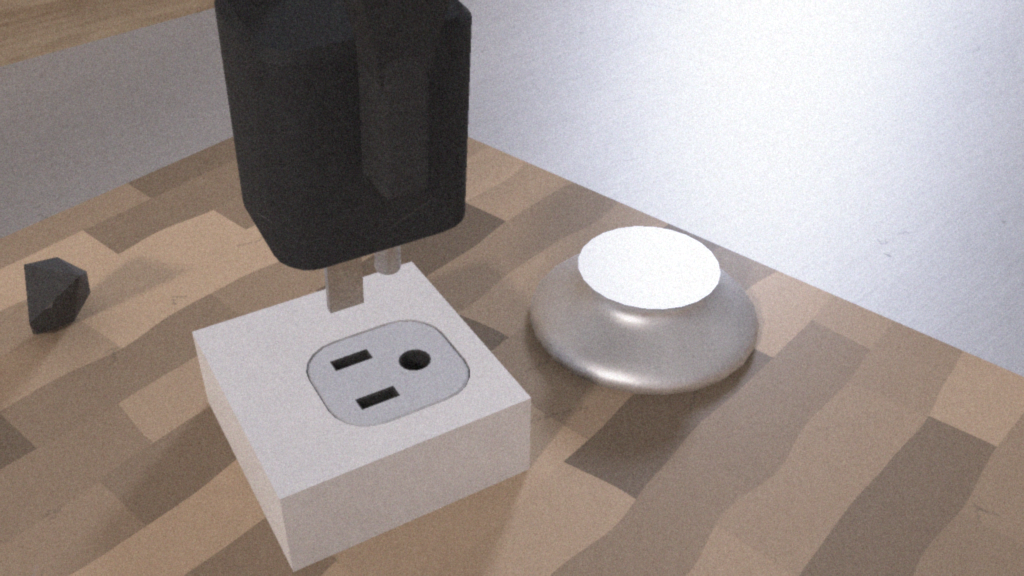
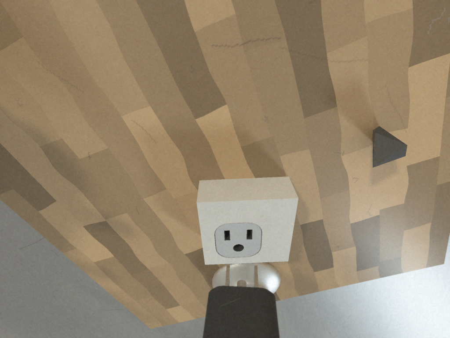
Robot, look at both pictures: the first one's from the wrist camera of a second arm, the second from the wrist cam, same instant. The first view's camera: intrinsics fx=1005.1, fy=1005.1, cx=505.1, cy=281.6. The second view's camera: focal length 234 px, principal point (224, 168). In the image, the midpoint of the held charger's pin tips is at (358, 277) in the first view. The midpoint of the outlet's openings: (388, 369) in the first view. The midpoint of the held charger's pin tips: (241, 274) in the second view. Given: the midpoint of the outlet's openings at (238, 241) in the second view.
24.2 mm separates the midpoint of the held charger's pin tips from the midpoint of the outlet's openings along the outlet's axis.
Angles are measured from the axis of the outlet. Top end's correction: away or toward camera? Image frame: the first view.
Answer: away
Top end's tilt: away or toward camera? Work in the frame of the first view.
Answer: toward
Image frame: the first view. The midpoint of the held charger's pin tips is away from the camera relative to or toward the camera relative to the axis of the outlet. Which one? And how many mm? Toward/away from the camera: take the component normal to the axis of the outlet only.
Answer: 1.4 mm toward
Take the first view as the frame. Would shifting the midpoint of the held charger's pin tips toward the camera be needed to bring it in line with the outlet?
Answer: no
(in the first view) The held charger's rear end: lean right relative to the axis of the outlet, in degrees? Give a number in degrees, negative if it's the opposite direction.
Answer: +2
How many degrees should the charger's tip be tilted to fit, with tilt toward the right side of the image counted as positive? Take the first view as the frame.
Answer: 2°
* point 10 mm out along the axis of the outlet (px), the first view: (384, 330)
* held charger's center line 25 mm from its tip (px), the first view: (352, 163)
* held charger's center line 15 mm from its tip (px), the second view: (241, 306)
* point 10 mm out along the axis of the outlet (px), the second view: (239, 255)
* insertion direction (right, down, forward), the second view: [-0.02, -0.53, 0.85]
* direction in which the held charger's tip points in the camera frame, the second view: [0.07, -0.54, 0.84]
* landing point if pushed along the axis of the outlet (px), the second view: (238, 236)
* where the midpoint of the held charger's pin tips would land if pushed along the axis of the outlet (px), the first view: (368, 376)
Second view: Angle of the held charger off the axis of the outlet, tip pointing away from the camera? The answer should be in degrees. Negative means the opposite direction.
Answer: 0
